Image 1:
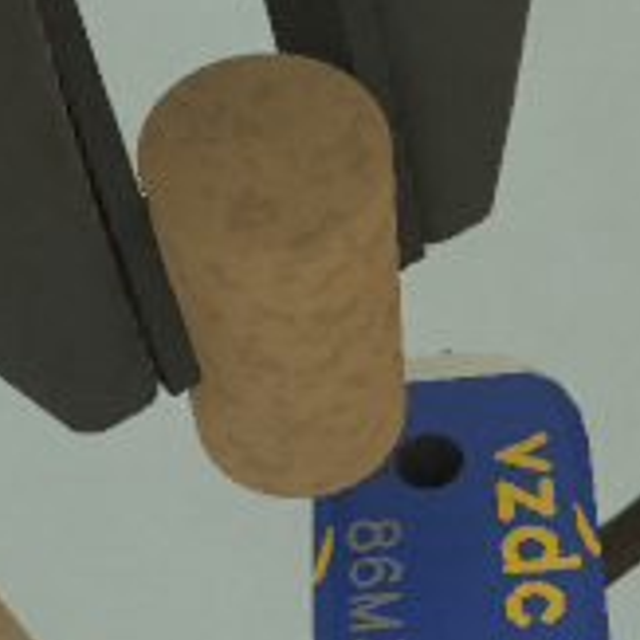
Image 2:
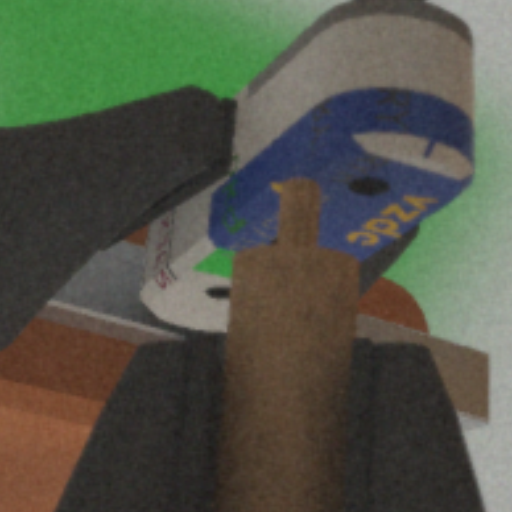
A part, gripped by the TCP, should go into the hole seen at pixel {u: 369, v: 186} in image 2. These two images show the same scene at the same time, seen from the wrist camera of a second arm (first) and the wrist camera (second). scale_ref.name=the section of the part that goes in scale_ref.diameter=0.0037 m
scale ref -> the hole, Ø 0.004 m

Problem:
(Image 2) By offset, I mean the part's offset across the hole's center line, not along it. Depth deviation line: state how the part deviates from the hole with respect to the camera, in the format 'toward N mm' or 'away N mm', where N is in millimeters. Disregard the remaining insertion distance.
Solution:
toward 2.5 mm
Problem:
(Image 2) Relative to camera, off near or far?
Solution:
Near
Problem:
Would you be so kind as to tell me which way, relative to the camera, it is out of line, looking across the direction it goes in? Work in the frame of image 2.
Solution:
Toward the camera
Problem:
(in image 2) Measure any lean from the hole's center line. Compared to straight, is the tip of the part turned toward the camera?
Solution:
Yes
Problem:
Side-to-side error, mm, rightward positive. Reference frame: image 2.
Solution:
-6.3 mm
